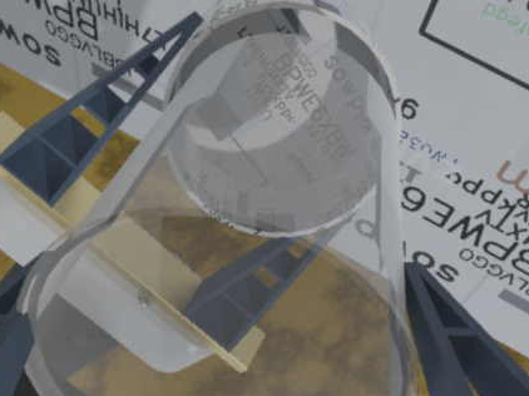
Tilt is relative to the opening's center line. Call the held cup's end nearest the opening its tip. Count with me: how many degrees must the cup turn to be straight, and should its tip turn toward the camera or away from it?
7 degrees, away from the camera.
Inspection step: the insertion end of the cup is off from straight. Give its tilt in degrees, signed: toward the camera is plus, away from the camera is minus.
7°
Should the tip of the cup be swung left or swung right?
It should be swung left.
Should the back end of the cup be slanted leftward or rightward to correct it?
It should be slanted rightward.
